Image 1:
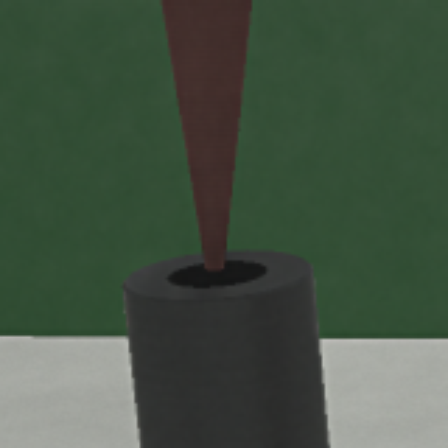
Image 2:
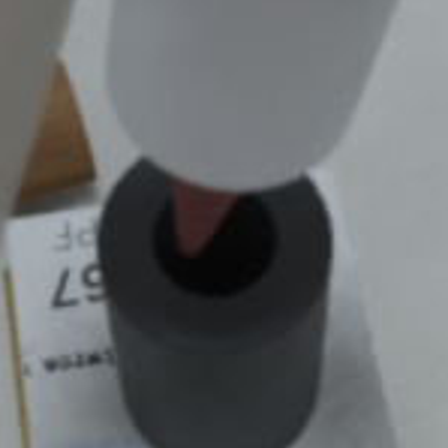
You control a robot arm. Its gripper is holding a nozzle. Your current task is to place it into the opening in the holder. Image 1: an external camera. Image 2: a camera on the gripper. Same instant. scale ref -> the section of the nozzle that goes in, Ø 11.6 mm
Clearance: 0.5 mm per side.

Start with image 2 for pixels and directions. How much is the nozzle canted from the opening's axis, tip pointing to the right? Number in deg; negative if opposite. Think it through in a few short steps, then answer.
Tip at (190, 243)
30 mm back along its center line: (224, 103)
If it were straight, that would be at (180, 100)
The difference has a component of 43.8 px to the right
At about 11.9 px/mm, that's 43.8 / 11.9 = 3.7 mm
Its upper end leans asin(3.7 / 30) = 7° that way, so its tip points to the left
=> -7

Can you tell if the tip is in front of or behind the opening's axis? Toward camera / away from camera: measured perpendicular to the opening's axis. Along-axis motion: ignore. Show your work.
Image 2: tip at (190, 243), opening at (214, 238)
Image 1: tip at (214, 268), opening at (217, 274)
Let g be the gap along the axis, d the offset away from image 2's camera, and s the offset to the right in image 2
s ≈ -2.4 mm
In image 2 it looks -0.4 mm out along the axis: 0.4 g + 0.92 d + 0.02 s = -0.4
In image 1 it looks 0.7 mm out along the axis: 0.97 g + 0.12 d + 0.22 s = 0.7
Solving: g = 1.4 mm, d = -1.0 mm
=> In front

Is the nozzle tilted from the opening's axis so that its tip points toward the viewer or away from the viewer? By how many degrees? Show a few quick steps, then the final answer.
If it were straight, the nozzle would be seen about 23° from end-on
It's seen about 23° from end-on
Its upper end leans 23 - 23 = 0°
=> 0 deg
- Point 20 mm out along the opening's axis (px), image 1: (201, 115)
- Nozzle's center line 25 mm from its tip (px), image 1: (208, 64)
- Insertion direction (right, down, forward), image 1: [0.07, 0.92, 0.38]
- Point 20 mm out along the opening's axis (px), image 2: (210, 148)
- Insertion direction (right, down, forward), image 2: [0.03, 0.56, 0.83]
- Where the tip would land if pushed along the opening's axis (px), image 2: (191, 248)
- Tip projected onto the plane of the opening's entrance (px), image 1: (215, 279)

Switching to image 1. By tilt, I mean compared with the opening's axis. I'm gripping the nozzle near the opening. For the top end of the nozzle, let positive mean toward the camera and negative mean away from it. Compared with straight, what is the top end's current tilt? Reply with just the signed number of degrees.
-6
